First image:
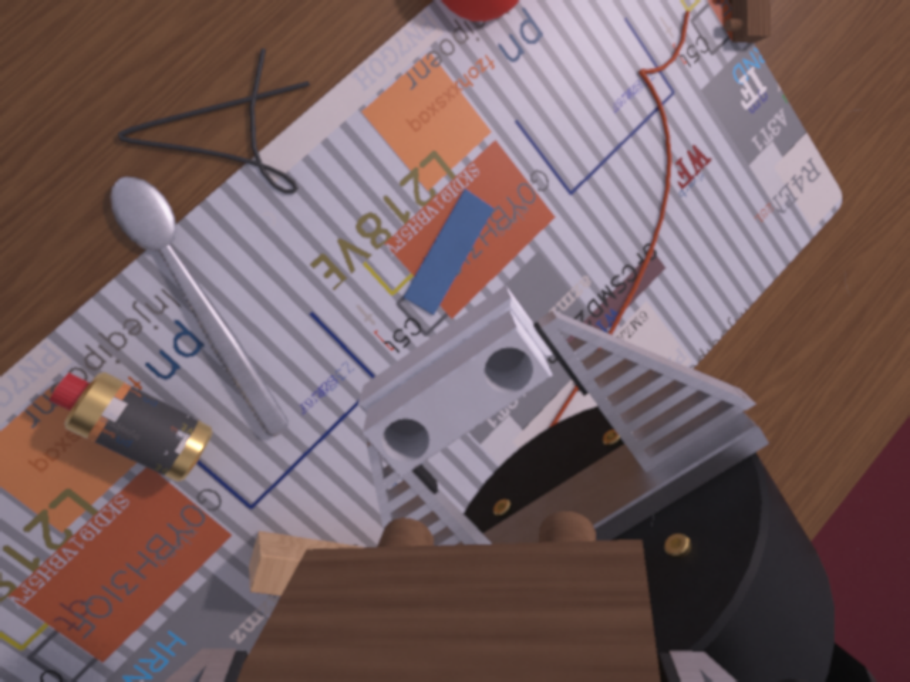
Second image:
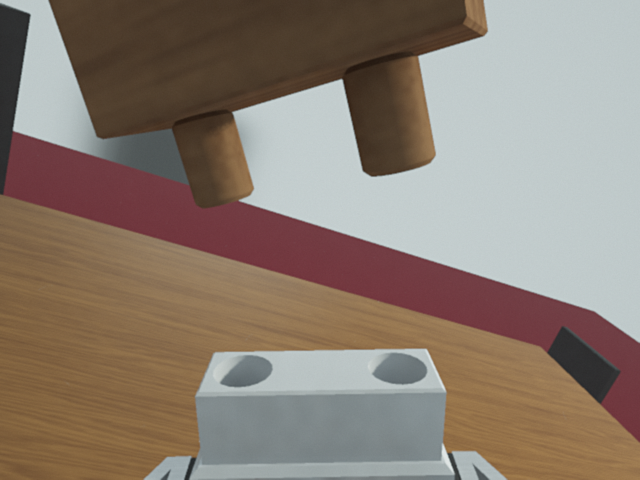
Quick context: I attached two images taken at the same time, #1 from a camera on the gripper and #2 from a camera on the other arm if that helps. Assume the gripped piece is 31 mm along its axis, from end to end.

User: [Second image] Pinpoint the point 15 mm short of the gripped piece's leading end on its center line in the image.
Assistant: (269, 49)
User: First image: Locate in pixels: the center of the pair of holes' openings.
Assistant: (456, 405)
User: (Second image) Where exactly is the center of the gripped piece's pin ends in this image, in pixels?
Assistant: (304, 186)
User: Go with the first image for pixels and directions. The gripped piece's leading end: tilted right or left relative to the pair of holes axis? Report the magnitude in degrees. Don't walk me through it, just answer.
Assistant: Right, 12°
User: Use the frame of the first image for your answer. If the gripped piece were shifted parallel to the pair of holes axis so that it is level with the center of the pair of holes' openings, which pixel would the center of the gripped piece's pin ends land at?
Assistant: (474, 441)
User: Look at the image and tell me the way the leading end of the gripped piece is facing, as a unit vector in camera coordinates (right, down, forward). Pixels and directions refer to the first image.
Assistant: [0.17, -0.40, 0.90]
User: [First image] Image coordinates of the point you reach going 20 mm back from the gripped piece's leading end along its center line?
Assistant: (462, 652)
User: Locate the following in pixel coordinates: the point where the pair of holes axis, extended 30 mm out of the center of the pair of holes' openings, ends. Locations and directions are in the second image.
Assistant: (317, 162)
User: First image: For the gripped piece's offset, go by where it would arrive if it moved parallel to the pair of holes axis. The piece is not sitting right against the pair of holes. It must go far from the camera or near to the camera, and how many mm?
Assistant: Near to the camera, by 7 mm.
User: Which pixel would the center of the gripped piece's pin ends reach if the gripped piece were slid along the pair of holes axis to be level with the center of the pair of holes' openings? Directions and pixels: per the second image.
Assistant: (309, 400)
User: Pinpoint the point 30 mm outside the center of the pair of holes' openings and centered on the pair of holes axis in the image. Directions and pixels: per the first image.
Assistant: (463, 496)
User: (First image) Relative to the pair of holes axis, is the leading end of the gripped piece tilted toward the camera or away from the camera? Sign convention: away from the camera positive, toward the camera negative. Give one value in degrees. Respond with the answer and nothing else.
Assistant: -5
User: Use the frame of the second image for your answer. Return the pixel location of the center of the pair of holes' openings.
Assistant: (320, 368)
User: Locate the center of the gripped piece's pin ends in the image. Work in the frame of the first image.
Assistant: (486, 533)
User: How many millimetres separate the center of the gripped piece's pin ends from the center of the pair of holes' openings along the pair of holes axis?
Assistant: 28 mm
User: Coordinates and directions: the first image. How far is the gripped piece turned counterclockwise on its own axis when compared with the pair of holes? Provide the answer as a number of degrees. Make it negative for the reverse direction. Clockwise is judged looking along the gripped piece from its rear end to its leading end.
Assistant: -26
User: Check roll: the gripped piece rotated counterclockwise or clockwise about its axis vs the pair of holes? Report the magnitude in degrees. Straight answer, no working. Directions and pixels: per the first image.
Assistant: Clockwise, 26°
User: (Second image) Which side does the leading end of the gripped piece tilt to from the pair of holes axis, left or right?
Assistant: Right
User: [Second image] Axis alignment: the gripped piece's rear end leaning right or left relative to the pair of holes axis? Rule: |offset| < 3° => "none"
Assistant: Left
